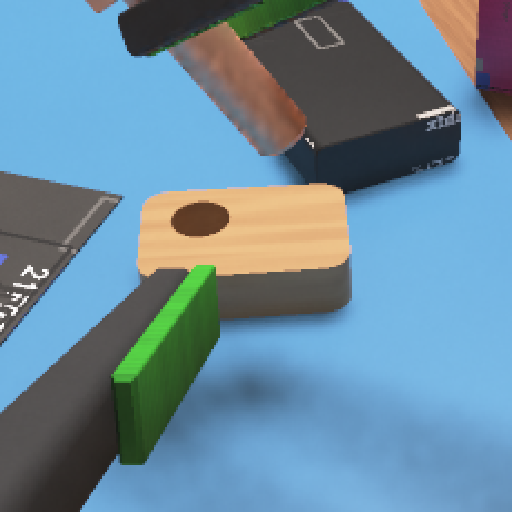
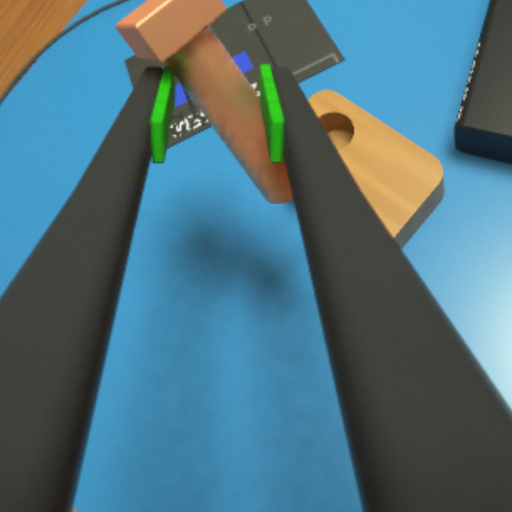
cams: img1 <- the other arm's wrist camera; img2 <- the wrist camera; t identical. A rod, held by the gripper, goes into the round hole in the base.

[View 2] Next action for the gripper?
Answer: Swing the rod's tail end 9.6° to the right and 33.4° toward the viewer, pivoting on its tip. Move the rod 18 mm to the right and 36 mm away from the viewer. Then slide it straight in.
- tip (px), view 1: [286, 139]
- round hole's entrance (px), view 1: [200, 219]
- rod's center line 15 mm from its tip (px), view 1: [244, 91]
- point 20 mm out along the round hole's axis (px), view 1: [192, 157]
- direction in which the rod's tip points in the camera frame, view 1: [0.52, 0.67, 0.53]
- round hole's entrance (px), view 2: [332, 131]
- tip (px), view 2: [290, 188]
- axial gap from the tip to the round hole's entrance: 46 mm
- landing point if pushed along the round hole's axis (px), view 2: [323, 247]
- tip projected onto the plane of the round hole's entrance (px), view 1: [297, 292]
